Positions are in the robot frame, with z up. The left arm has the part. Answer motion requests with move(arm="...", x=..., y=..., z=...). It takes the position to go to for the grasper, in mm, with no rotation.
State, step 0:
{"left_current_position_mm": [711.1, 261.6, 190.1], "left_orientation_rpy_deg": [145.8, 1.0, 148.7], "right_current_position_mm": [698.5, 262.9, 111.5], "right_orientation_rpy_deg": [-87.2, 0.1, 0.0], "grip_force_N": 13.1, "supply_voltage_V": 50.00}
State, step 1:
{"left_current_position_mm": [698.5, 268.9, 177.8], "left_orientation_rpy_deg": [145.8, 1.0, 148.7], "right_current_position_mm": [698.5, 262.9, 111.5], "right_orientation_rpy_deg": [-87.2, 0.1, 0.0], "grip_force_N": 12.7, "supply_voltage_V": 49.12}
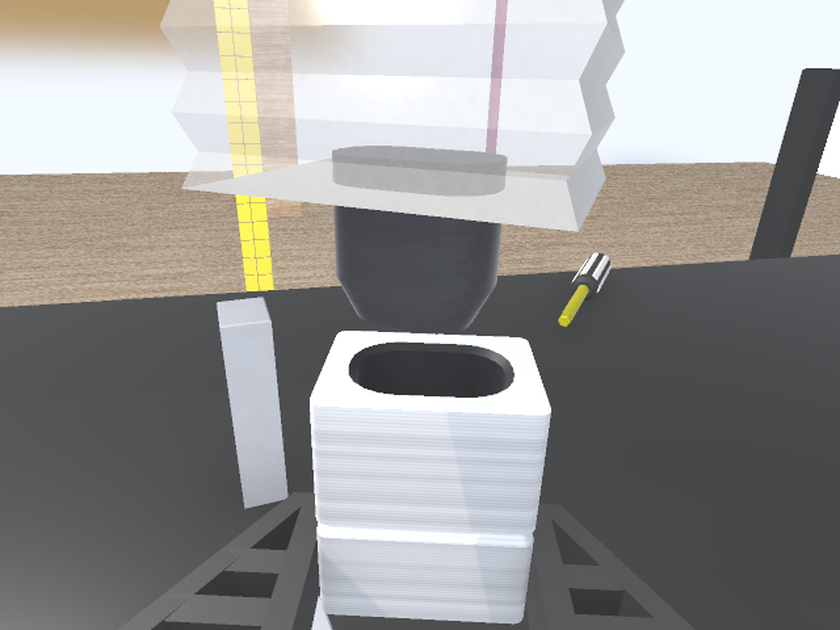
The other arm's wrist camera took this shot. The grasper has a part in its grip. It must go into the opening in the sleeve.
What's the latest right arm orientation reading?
[-87.2, 0.1, 0.0]
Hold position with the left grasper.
move(arm="left", x=698.5, y=268.9, z=177.8)
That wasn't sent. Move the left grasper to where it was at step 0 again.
move(arm="left", x=711.1, y=261.6, z=190.1)
